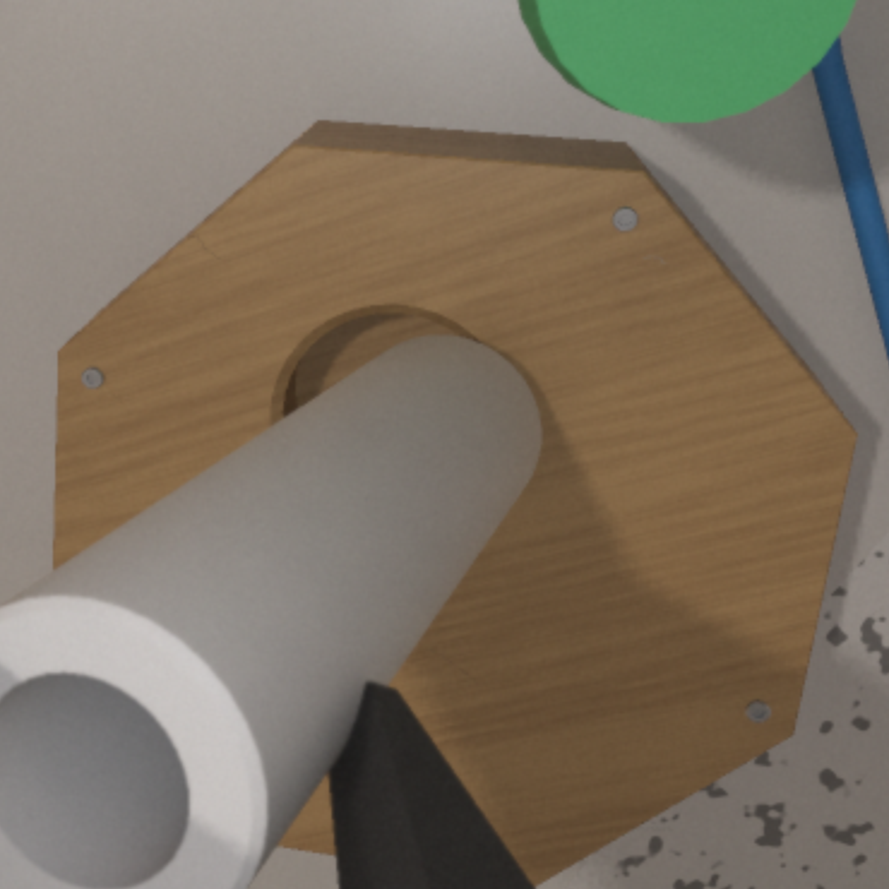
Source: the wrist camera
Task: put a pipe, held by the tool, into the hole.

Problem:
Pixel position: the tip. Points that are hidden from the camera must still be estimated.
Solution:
(441, 431)
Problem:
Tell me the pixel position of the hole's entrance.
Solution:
(389, 422)
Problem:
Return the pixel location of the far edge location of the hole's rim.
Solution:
(373, 522)
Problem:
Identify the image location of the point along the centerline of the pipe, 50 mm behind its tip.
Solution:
(361, 510)
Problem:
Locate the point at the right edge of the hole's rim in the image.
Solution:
(499, 439)
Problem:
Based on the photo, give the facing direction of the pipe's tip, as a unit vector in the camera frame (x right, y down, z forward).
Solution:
[0.39, -0.23, 0.89]
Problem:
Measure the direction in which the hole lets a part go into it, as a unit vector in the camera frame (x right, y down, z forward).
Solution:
[0.21, -0.32, 0.92]
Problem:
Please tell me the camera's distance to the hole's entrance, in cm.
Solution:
26.2 cm
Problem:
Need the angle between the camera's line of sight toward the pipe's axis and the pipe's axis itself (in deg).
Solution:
18°
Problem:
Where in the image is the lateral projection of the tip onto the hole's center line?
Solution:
(387, 431)
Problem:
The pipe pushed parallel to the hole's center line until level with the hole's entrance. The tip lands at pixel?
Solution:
(442, 422)
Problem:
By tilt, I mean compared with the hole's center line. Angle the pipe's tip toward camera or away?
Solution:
toward
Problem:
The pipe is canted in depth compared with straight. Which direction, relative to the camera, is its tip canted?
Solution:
Away from the camera
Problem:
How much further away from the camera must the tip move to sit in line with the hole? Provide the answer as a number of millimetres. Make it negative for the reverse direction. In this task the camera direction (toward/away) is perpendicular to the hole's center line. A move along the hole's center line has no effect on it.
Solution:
1.4
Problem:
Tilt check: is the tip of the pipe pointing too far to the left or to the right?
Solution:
right
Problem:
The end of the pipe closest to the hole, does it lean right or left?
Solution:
It leans right.
